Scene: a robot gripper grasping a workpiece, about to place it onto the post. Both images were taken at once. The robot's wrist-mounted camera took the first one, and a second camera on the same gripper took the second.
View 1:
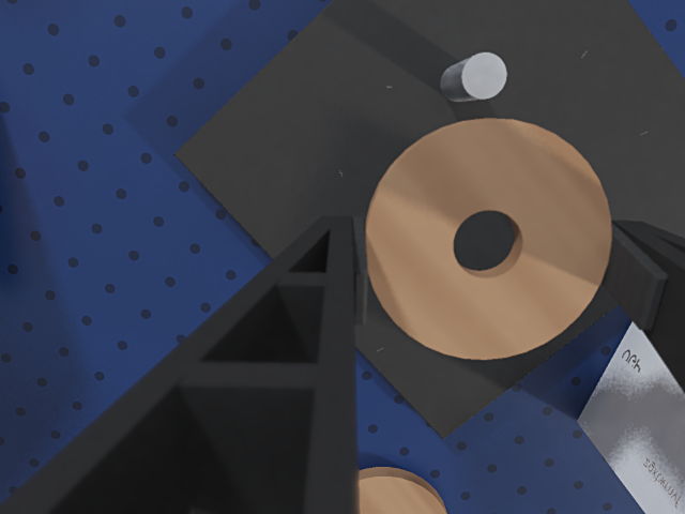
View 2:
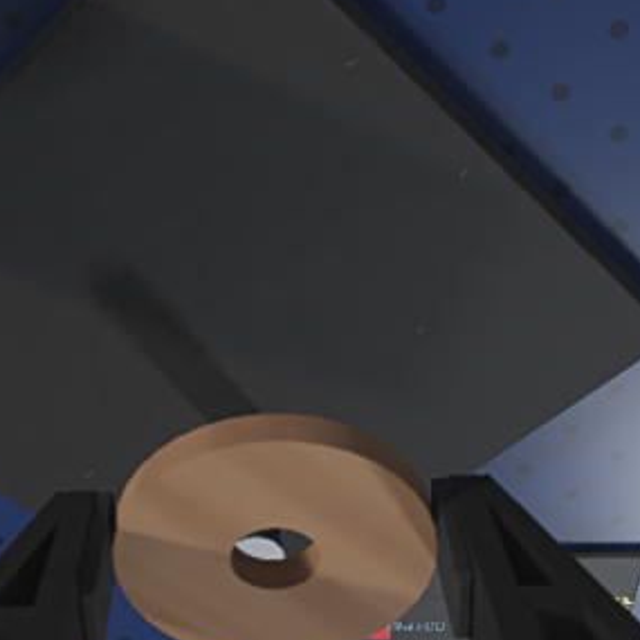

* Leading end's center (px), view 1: (481, 238)
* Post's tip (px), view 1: (484, 75)
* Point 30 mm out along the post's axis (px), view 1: (538, 60)
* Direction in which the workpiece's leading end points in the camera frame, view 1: [0.01, -0.22, 0.98]
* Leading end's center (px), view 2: (274, 529)
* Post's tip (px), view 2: (255, 557)
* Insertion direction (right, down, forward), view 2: [-0.01, -0.61, 0.79]
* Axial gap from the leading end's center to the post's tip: 18.7 mm
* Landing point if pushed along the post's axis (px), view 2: (270, 420)
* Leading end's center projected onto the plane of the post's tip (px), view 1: (458, 217)
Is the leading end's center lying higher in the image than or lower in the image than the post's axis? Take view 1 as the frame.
Lower
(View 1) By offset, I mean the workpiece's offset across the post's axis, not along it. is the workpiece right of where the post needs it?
no
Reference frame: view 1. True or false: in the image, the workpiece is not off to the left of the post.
False
